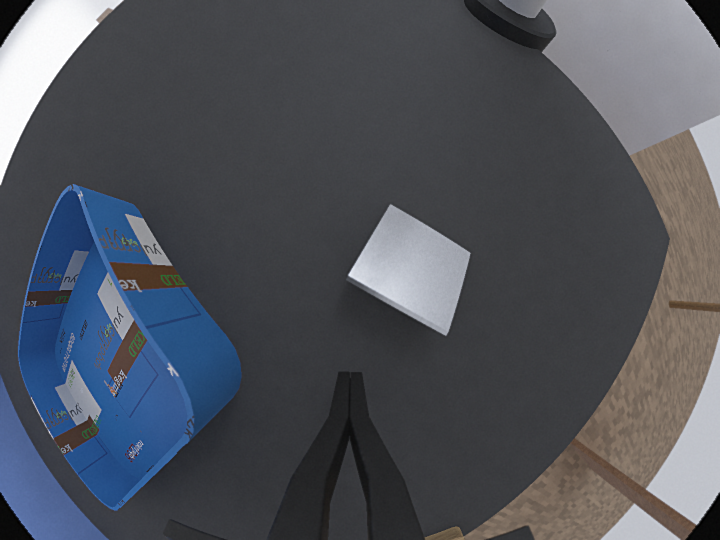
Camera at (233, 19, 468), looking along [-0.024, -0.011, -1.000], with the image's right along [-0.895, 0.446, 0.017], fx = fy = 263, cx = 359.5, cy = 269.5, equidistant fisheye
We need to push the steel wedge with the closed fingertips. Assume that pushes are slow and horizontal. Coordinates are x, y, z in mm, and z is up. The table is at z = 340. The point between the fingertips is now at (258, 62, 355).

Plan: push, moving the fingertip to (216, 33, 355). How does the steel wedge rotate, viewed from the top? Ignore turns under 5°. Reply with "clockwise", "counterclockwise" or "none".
none
